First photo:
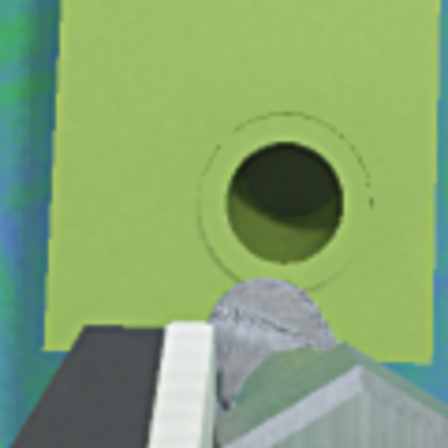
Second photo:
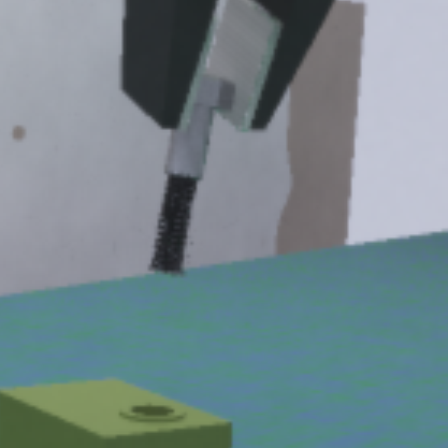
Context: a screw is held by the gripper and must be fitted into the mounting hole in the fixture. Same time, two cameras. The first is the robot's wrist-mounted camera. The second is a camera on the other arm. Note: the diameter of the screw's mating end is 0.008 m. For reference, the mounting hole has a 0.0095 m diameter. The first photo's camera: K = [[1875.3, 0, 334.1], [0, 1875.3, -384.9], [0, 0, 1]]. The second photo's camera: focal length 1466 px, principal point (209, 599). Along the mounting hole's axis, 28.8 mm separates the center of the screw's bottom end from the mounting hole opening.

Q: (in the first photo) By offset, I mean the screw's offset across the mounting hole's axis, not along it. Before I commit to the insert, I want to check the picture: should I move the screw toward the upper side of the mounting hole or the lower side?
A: Move it toward the upper side in the picture.
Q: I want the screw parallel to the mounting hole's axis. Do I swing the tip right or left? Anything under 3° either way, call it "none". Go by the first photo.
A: Right
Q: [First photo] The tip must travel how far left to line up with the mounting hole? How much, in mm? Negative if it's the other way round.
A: -0.5
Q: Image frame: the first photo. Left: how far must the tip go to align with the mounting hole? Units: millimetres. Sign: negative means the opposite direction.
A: -0.5
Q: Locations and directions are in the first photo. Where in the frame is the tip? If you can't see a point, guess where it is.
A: (262, 338)
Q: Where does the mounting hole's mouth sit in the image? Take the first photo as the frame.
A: (284, 202)
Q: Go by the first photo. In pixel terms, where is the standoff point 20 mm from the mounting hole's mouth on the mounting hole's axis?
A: (275, 248)
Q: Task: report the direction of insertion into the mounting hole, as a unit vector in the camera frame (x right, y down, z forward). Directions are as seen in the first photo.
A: [0.01, 0.15, 0.99]
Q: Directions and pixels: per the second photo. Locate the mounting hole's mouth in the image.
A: (152, 410)
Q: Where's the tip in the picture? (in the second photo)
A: (166, 273)
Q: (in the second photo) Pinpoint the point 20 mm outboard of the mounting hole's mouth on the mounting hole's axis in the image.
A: (155, 314)
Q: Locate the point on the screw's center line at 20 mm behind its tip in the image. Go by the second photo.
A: (184, 170)
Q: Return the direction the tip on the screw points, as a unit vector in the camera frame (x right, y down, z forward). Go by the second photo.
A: [-0.18, 0.95, 0.26]
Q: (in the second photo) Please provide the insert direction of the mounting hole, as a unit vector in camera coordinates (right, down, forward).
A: [-0.05, 0.94, 0.35]
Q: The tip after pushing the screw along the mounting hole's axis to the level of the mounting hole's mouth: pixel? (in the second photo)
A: (161, 414)
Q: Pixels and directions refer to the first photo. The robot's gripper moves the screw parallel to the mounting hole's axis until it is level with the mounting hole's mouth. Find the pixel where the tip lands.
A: (279, 255)
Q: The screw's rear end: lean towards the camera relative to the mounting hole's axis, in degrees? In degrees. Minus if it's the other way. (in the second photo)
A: -5
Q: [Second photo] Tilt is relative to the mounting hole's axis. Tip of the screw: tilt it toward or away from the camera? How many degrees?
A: Away, 5°
